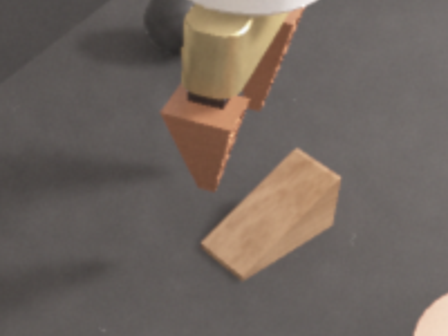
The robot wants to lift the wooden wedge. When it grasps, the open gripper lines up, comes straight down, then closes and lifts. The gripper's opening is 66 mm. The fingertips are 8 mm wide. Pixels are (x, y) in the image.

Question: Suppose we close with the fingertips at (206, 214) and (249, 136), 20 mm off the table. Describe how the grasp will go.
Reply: The fingers miss it, and close on air.
